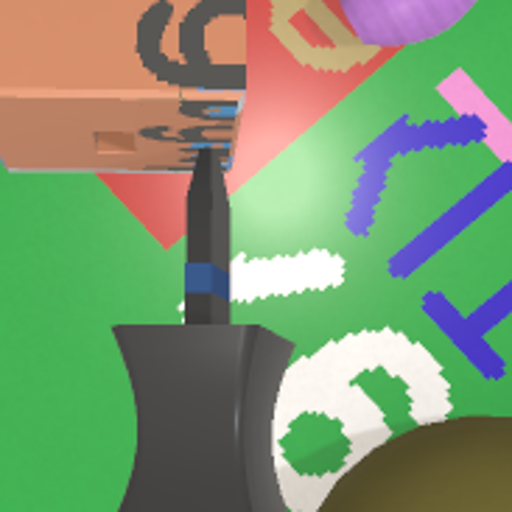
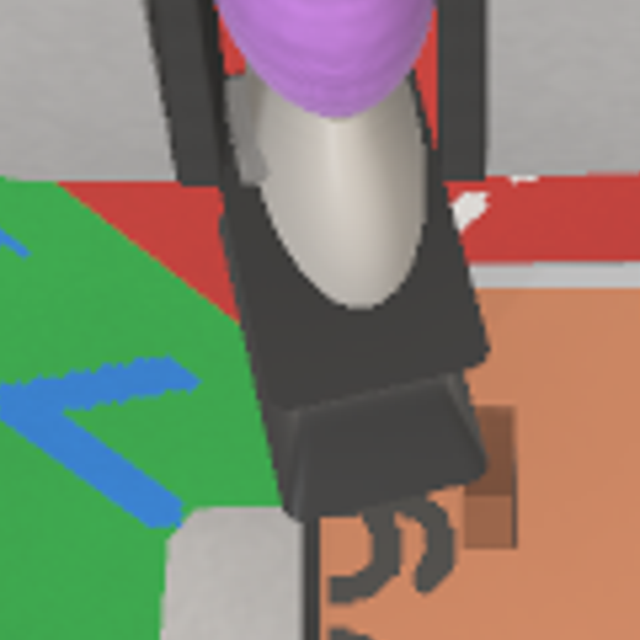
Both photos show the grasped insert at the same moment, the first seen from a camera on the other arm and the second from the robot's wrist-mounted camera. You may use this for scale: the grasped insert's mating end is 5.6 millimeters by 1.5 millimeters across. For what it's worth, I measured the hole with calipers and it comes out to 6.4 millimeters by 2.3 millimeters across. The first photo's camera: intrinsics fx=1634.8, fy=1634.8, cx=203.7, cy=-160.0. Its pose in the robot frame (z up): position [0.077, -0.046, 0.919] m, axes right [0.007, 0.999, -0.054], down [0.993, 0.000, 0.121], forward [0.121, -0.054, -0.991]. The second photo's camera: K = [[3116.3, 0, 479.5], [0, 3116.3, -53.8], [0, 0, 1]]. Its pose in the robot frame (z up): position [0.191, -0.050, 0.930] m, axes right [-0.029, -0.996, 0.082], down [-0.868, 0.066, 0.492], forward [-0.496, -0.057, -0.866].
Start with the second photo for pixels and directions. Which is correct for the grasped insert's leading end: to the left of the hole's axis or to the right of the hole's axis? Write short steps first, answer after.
Tip at (358, 444), hole at (489, 474)
Gap along the axis ≈ 0.1 mm
Pushed straight in, it lands at (358, 446)
Its miss has a component of 130.6 px to the left
Scale that way ≈ 23.46 px/mm
Offset = 130.6 / 23.46 = 5.6 mm
Answer: Left

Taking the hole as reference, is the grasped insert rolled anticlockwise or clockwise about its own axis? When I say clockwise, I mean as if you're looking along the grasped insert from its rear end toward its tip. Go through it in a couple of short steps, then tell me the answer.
Across its tip, its midline runs from (350, 446) to (365, 443)
Matched to the hole, that would run from (350, 444) to (365, 444)
So it's rolled about 13° anticlockwise
Answer: Anticlockwise

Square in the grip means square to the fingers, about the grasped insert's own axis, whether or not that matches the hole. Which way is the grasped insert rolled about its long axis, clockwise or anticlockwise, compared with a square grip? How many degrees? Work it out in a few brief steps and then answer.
Across its tip, its midline runs from (350, 446) to (365, 443)
Square in the fingers, that would run from (350, 444) to (365, 444)
So it's rolled about 13° anticlockwise
Answer: Anticlockwise, 13°

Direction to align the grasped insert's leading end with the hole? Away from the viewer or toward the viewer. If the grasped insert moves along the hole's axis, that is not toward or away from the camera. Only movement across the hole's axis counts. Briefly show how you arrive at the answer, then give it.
The second photo: tip at (358, 444), hole at (489, 474)
The first photo: tip at (209, 151), hole at (114, 143)
Let g be the gap along the axis, d the offset away from the second photo's camera, and s the offset to the right in the second photo
s ≈ -5.6 mm
In the second photo it looks 1.1 mm out along the axis: 0.38 g + 0.92 d + 0.05 s = 1.1
In the first photo it looks 0.4 mm out along the axis: 0.98 g + 0.19 d + 0.01 s = 0.4
Solving: g = 0.2 mm, d = 1.4 mm
Answer: Toward
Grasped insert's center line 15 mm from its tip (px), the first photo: (207, 419)
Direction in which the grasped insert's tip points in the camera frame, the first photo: [0.01, -0.93, 0.37]
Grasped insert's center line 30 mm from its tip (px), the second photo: (332, 103)
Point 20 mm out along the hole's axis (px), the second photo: (492, 266)
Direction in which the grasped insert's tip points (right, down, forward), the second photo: [0.00, 0.53, 0.85]
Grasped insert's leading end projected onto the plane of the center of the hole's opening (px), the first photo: (209, 149)

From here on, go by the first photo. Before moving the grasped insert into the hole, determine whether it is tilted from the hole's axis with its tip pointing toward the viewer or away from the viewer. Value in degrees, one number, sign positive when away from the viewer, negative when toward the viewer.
0
